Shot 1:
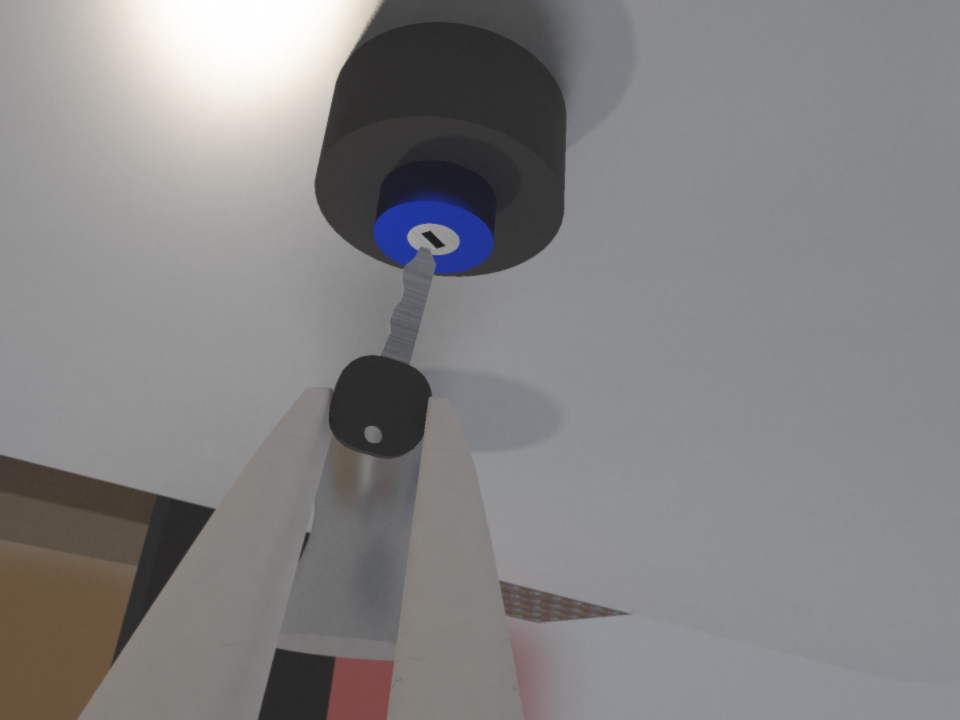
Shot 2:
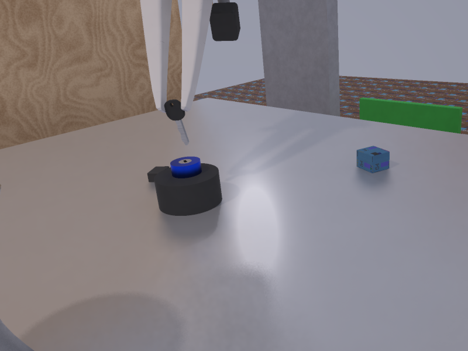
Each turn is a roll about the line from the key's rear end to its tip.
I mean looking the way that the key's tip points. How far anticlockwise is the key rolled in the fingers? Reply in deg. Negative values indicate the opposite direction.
-14
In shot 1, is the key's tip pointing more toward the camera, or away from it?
away
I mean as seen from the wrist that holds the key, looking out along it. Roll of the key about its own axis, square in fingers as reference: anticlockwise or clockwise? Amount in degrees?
clockwise, 14°
